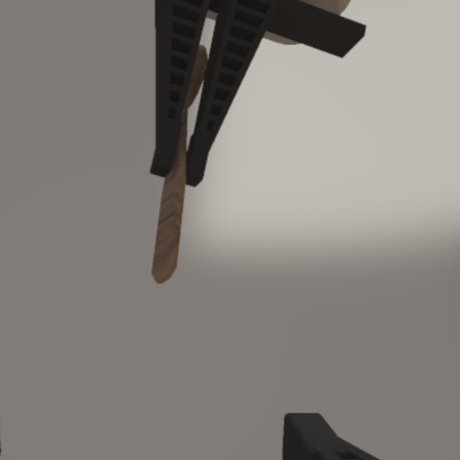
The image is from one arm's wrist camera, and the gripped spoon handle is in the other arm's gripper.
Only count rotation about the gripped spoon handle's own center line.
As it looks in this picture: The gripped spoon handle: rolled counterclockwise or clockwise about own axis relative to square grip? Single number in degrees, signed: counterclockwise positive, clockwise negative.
-18
